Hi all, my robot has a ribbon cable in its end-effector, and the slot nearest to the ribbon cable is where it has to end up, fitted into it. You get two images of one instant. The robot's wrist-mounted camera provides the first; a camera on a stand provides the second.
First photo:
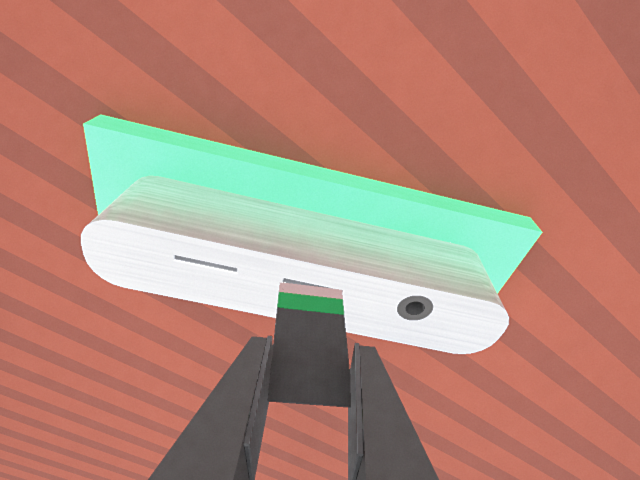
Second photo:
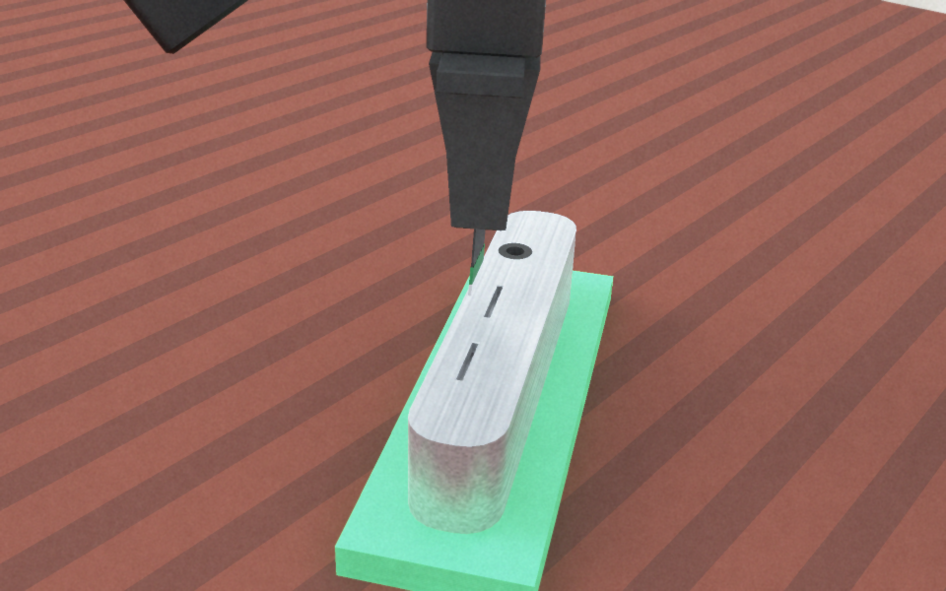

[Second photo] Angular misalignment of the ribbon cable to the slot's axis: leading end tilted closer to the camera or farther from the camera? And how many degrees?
closer, 5°
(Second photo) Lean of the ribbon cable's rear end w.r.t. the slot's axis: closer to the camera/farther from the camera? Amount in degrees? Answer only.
farther, 5°
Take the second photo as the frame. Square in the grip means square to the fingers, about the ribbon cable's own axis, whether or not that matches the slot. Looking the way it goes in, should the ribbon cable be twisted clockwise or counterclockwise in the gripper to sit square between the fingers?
It should be twisted counterclockwise in the gripper.
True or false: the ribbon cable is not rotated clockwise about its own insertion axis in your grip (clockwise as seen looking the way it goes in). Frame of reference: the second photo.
False
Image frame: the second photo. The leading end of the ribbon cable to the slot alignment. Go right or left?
right
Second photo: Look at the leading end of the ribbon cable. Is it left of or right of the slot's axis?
left
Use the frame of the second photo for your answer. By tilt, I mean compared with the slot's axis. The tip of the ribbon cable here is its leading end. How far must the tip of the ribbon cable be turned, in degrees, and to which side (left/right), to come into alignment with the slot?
2 degrees, right
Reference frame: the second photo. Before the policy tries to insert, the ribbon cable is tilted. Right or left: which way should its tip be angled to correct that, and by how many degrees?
Right, 2 degrees
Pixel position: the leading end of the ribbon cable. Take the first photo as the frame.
(310, 287)
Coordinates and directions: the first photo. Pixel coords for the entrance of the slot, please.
(313, 286)
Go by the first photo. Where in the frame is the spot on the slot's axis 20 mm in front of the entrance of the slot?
(308, 334)
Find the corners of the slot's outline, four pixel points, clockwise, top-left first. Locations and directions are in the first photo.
(283, 278), (343, 291), (342, 295), (282, 282)
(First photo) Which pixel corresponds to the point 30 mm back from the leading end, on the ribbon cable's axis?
(310, 375)
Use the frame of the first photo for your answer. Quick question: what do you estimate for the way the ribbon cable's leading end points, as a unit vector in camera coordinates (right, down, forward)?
[-0.02, -0.61, 0.79]
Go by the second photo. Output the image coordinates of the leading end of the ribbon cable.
(475, 283)
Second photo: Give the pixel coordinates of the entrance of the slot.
(493, 301)
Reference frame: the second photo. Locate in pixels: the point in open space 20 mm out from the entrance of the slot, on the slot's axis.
(496, 247)
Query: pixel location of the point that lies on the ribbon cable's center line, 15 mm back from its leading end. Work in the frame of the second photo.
(478, 241)
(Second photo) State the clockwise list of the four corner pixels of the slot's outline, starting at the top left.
(497, 285), (502, 286), (489, 317), (483, 316)
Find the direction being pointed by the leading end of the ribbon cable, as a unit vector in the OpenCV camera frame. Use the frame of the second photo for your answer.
[-0.07, 0.89, 0.45]
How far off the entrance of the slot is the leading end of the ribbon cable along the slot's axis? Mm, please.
6.7 mm
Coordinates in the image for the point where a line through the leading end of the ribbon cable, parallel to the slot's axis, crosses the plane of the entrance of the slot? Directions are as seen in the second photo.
(474, 300)
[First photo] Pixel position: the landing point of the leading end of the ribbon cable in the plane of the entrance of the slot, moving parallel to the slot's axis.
(312, 273)
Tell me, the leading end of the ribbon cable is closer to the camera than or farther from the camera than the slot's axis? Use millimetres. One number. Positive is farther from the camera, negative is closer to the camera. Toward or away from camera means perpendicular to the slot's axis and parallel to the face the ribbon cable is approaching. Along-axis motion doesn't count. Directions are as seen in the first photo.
-6.1
